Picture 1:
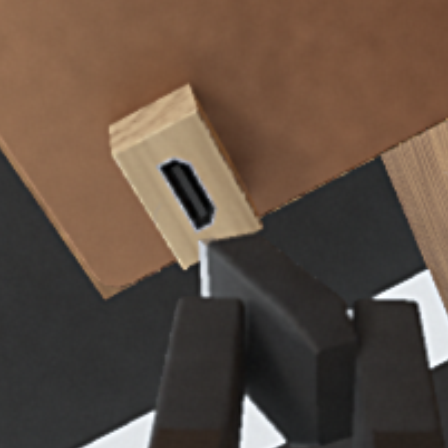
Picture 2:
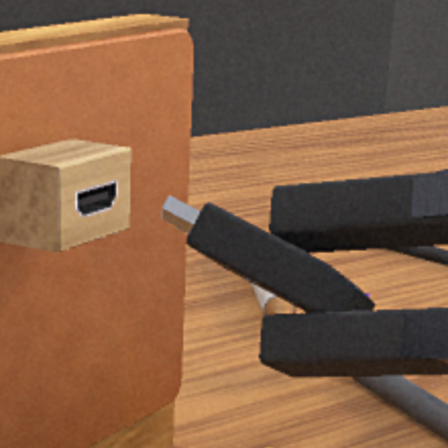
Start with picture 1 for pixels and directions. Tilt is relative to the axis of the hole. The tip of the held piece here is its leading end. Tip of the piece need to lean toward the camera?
Yes
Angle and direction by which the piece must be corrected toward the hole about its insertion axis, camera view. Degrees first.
26° counterclockwise
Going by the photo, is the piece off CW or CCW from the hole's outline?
It's off 26° CW.
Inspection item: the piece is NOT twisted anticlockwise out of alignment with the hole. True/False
True
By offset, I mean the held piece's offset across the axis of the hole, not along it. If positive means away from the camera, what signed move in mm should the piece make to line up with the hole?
-6 mm
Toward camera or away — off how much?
6 mm away from the camera.
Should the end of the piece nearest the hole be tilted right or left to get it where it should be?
right
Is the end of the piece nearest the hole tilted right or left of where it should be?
left
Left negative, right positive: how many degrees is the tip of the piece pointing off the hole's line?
-16°
